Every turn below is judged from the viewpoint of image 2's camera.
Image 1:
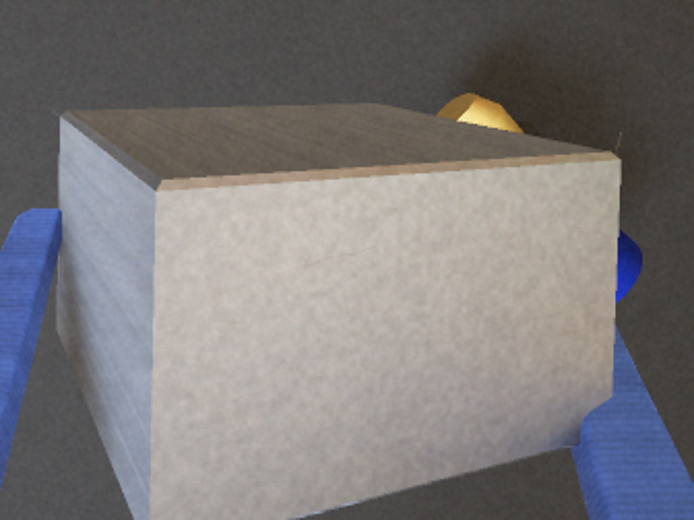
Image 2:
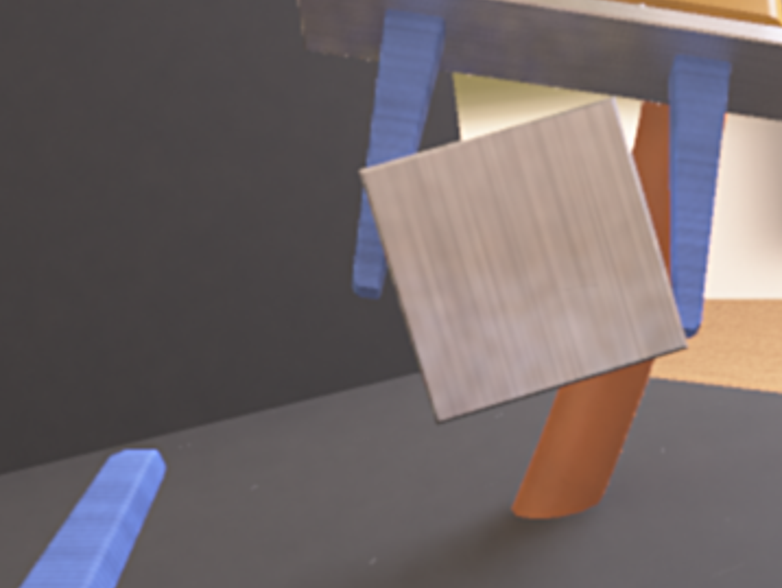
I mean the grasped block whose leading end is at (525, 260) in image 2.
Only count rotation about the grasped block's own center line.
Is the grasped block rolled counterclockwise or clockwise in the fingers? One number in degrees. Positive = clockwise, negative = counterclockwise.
-24
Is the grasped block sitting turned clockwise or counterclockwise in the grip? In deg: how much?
24 degrees counterclockwise
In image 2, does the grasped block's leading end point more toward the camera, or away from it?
toward
